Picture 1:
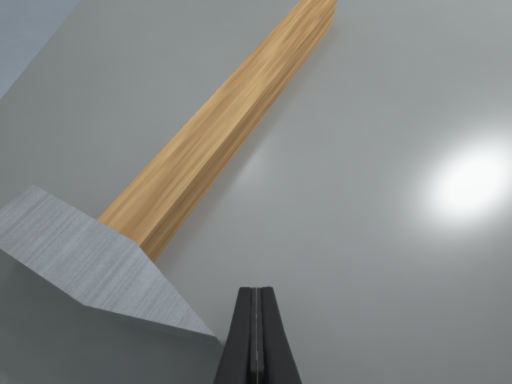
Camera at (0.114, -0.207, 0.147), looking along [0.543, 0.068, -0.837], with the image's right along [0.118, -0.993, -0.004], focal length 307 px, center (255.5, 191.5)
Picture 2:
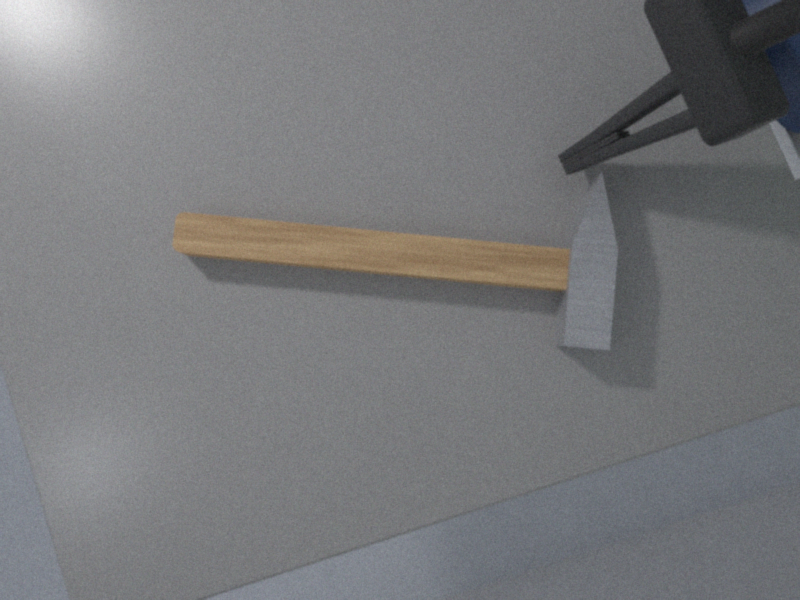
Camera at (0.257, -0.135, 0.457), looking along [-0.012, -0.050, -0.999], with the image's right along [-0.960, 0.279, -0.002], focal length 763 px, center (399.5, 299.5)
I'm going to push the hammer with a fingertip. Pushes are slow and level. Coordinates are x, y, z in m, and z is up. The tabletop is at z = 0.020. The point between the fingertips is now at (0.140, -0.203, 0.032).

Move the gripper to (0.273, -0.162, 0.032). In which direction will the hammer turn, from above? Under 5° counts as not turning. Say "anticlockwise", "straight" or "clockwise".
anticlockwise

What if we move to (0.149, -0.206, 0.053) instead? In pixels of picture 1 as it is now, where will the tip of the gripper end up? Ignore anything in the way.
(265, 264)
